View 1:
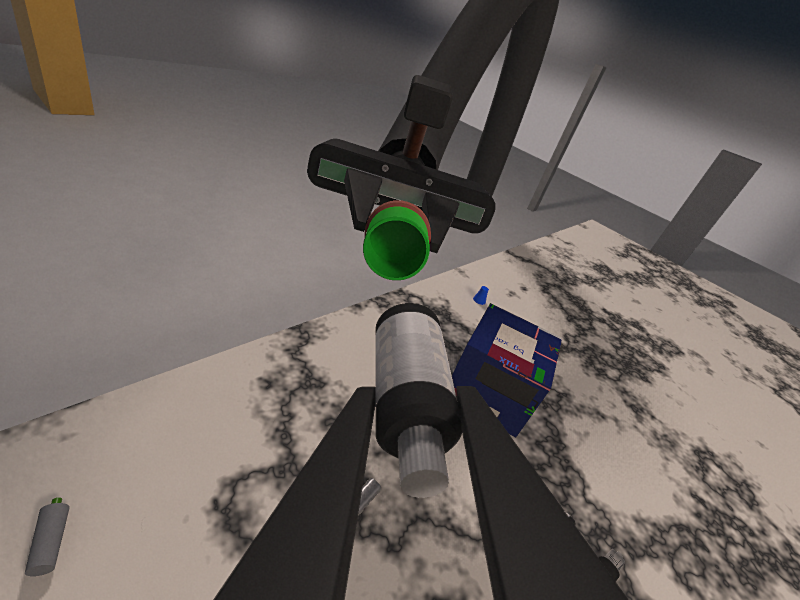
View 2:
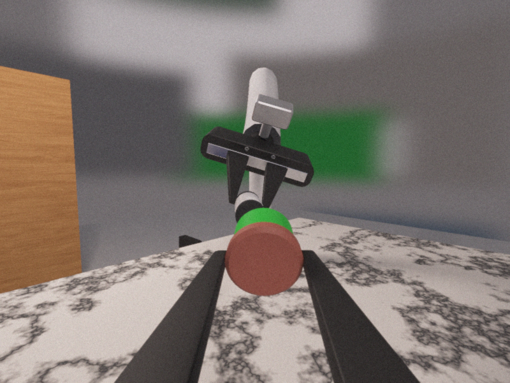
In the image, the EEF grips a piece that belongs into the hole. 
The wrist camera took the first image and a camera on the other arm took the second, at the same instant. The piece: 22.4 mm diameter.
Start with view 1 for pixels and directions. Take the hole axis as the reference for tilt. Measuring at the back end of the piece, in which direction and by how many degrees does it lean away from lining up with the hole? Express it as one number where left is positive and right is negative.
-4.9°
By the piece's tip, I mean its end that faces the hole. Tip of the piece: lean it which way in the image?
Right
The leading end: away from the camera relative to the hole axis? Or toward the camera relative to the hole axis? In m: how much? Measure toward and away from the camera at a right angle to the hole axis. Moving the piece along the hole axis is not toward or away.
0.011 m away
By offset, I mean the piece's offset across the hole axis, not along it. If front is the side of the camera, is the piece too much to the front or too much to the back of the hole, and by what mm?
Too much to the back, 11 mm.
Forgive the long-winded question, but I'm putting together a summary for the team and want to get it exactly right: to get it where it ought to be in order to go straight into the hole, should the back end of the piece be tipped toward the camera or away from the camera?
Toward
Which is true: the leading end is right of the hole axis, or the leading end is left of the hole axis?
right
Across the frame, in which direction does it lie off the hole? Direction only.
right
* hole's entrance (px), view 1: [396, 250]
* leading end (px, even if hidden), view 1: [407, 326]
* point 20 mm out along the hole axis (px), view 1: [394, 266]
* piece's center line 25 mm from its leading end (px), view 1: [413, 377]
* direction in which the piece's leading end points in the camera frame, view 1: [-0.05, -0.56, 0.83]
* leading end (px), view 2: [251, 216]
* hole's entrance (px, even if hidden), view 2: [263, 234]
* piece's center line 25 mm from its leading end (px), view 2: [249, 208]
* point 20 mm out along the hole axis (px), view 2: [263, 220]
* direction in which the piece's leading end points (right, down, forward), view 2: [0.09, 0.16, -0.98]
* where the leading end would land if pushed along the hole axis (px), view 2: [247, 251]
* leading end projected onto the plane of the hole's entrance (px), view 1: [408, 273]
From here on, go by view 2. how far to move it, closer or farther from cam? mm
closer, 10 mm
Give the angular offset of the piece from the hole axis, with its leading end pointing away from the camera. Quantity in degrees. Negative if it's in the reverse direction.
-6.9
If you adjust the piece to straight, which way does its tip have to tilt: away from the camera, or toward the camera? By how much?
Away from the camera, 6.9 degrees
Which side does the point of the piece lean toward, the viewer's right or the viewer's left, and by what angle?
The viewer's right, 6.1°
